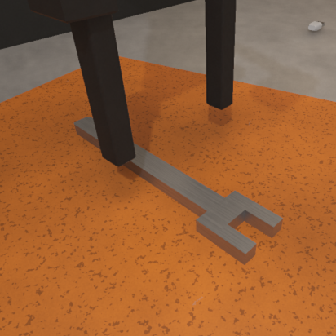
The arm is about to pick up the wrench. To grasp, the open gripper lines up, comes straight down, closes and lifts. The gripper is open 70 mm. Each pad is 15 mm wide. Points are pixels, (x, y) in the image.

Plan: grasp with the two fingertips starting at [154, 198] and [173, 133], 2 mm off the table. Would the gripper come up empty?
No.
